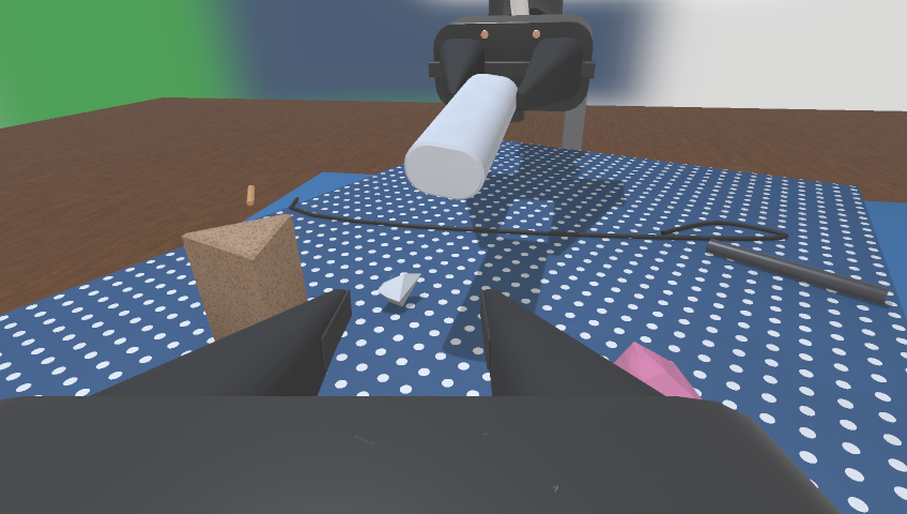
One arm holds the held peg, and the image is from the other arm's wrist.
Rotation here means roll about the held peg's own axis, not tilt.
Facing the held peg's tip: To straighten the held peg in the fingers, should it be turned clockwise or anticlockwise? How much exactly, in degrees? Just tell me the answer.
8° anticlockwise
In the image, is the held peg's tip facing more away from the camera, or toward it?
toward
